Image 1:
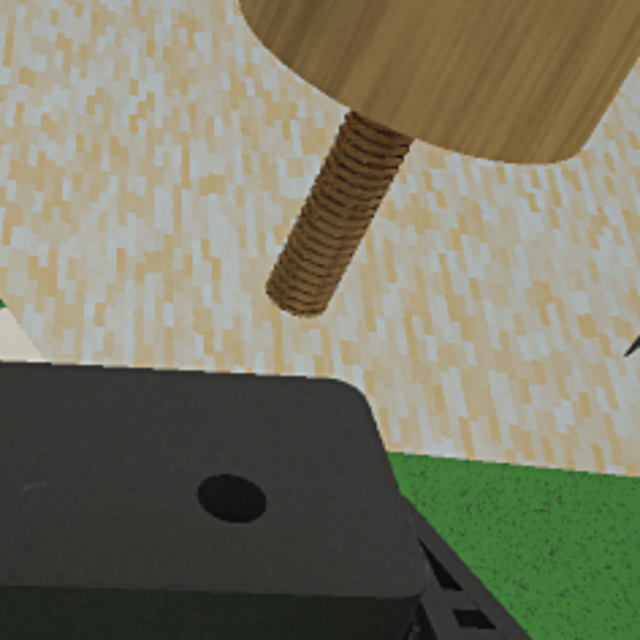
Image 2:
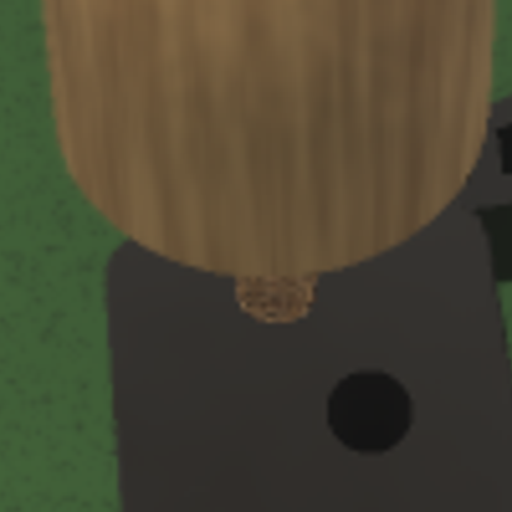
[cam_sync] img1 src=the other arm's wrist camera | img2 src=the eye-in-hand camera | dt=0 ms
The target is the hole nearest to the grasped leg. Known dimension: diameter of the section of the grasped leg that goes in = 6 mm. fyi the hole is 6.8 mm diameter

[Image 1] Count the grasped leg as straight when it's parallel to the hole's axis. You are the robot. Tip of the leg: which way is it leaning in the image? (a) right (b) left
b
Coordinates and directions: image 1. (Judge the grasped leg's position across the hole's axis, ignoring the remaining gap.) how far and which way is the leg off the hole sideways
0.6 mm right
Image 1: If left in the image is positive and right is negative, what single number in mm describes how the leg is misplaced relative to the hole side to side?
-0.6 mm
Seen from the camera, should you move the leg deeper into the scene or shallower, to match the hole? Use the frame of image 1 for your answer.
Shallower
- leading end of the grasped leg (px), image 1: [294, 298]
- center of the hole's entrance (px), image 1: [232, 498]
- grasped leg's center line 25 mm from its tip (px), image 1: [427, 32]
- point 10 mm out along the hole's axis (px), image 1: [254, 417]
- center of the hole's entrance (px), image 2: [369, 411]
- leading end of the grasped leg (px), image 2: [276, 289]
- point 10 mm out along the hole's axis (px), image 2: [371, 362]
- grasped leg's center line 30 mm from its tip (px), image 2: [270, 23]
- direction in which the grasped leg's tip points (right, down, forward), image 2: [0.01, 0.73, 0.69]
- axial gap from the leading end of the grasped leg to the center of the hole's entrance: 18.3 mm
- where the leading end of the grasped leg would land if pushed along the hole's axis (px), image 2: [280, 384]
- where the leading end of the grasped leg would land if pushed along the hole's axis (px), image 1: [251, 452]
